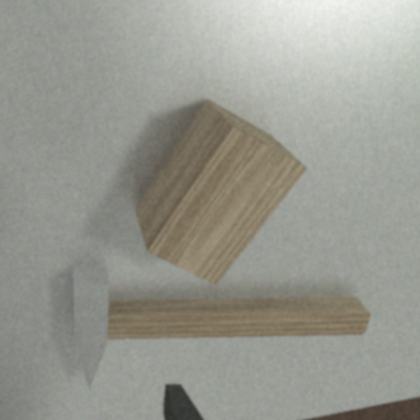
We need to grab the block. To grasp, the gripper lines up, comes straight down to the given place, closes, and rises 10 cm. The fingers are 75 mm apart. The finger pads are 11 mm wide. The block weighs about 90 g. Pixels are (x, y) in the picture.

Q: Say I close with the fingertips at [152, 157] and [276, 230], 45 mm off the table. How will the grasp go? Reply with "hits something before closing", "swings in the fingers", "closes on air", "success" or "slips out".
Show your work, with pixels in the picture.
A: Way in: clear.
The fingers overlap it by 4 mm from their tips.
Width at the pads: 42 mm
Once gripped, the pads press on it head-on.
Weight: about 90 g
Center of mass: [212, 191], 4 mm horizontally from the middle of where it's gripped
The pads can hold that.
Answer: success
